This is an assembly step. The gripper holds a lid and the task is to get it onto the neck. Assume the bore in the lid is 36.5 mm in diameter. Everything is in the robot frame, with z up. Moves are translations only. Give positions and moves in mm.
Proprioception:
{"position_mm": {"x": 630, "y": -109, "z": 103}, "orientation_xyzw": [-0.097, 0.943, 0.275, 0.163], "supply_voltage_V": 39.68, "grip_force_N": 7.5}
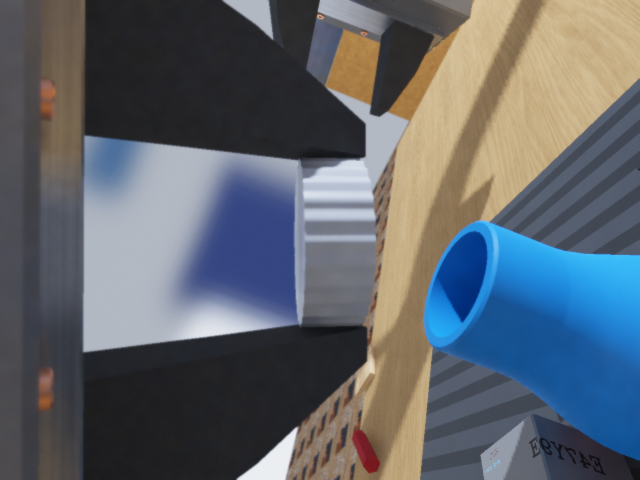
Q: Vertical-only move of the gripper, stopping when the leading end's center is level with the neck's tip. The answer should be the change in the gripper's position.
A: {"x": 0, "y": 0, "z": -27}
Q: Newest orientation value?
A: [-0.097, 0.943, 0.275, 0.163]
